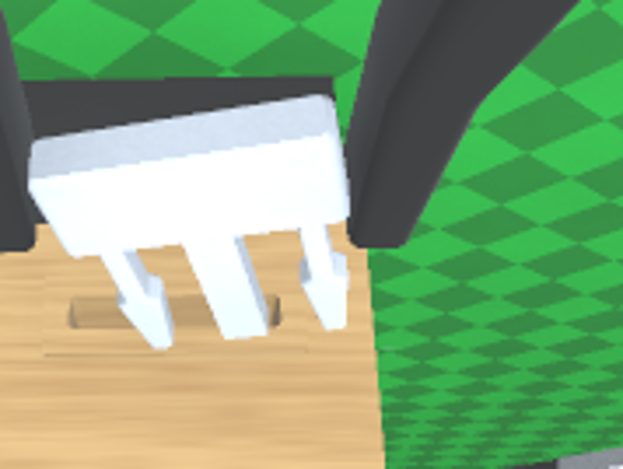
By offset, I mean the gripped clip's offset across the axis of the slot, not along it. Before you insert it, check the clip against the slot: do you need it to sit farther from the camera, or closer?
Farther
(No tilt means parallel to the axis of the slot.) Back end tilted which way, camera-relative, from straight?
Away from the camera.
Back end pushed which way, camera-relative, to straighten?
Toward the camera.
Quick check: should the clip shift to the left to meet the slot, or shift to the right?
It should shift to the left.
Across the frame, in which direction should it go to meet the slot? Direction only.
left
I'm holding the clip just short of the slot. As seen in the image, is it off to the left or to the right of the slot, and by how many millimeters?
To the right, 11.1 mm
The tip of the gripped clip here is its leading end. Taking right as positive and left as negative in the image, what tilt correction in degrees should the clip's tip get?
-14°
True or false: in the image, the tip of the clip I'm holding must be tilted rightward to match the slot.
False
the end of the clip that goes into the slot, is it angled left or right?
right
